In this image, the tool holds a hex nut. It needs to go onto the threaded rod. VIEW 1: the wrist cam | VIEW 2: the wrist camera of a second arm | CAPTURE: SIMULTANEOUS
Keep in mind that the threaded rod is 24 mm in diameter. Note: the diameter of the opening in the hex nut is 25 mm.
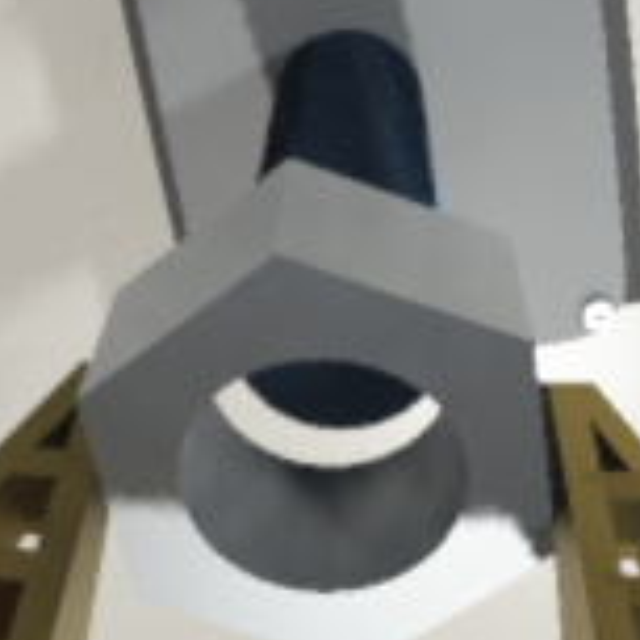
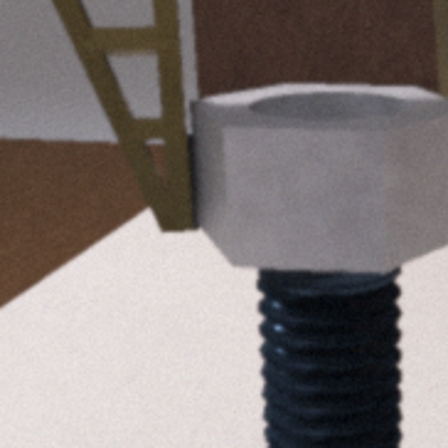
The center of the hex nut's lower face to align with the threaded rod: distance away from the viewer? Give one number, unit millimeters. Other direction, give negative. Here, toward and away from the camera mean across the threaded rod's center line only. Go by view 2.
1

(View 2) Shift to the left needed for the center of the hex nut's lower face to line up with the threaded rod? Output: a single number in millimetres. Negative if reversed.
1

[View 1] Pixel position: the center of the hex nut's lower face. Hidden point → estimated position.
(329, 362)

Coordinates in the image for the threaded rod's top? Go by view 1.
(339, 341)

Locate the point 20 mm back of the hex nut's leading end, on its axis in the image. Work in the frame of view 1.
(323, 480)

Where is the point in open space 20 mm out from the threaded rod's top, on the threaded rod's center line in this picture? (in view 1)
(334, 452)

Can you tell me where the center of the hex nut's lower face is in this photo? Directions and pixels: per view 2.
(334, 231)

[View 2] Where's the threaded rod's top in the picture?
(329, 262)

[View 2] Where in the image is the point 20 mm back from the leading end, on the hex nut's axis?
(330, 107)

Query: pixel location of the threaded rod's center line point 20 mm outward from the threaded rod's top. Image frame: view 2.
(325, 141)

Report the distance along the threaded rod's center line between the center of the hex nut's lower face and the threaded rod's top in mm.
5 mm

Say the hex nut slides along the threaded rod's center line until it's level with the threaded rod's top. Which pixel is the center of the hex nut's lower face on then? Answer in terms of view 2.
(335, 263)

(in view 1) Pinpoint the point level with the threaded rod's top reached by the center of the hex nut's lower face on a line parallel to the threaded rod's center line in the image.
(330, 335)
